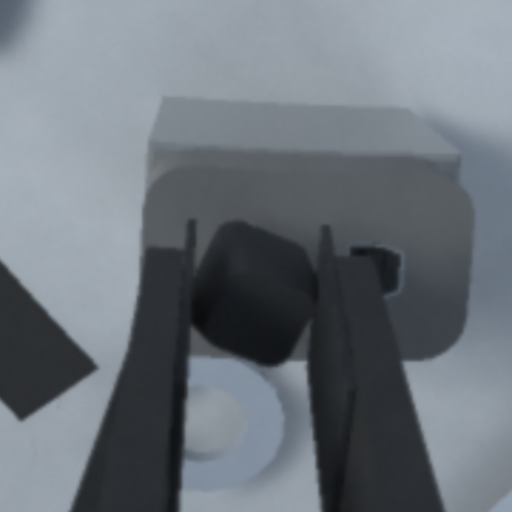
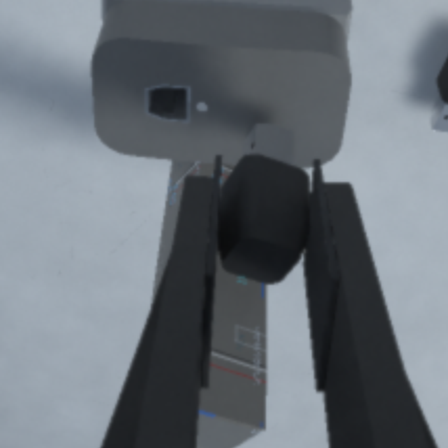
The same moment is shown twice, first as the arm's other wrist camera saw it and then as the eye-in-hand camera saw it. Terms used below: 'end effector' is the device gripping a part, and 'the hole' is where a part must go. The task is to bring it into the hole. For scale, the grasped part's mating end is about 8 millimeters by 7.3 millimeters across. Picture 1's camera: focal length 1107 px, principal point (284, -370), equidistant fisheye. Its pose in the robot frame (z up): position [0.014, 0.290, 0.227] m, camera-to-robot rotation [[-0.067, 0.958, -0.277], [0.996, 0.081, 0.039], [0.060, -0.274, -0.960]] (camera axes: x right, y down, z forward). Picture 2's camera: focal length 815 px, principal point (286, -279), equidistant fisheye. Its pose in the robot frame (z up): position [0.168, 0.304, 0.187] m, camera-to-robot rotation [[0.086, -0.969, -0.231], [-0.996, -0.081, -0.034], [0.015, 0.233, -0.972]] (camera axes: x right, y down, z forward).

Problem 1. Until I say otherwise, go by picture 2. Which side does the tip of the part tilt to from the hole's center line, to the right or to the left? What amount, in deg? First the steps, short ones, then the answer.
Tip at (267, 138)
30 mm back along its center line: (261, 257)
If it were straight, that would be at (266, 258)
The difference has a component of 5.5 px to the left
At about 6.29 px/mm, that's 5.5 / 6.29 = 0.9 mm
Its back end leans asin(0.9 / 30) = 2° that way, so its tip points to the right
Answer: 2 degrees right
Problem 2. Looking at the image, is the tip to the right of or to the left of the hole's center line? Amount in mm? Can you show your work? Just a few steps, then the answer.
Tip at (267, 138), hole at (167, 103)
Gap along the axis ≈ 3.6 mm
Pushed straight in, it lands at (267, 126)
Its miss has a component of 101.9 px to the right
Scale that way ≈ 5.27 px/mm
Offset = 101.9 / 5.27 = 19.3 mm
Answer: 19.3 mm right
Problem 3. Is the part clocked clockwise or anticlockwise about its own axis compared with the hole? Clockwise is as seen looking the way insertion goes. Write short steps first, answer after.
Across its tip, its midline runs from (250, 131) to (285, 144)
Matched to the hole, that would run from (248, 136) to (287, 139)
So it's rolled about 22° clockwise
Answer: Clockwise
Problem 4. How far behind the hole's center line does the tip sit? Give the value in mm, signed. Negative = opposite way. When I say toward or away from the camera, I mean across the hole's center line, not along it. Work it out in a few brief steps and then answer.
Picture 2: tip at (267, 138), hole at (167, 103)
Picture 1: tip at (244, 249), hole at (374, 272)
Let g be the gap along the axis, d the offset away from picture 2's camera, and s the offset to the right in picture 2
s ≈ 19.3 mm
In picture 2 it looks 3.7 mm out along the axis: 0.66 g + 0.75 d - 0.07 s = 3.7
In picture 1 it looks -10.7 mm out along the axis: 0.33 g - 0.83 d - 0.46 s = -10.7
Solving: g = 3.6 mm, d = 3.6 mm
Answer: 3.6
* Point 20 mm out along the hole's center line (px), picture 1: (395, 315)
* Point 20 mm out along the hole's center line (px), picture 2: (155, 175)
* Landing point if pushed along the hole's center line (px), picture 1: (243, 242)
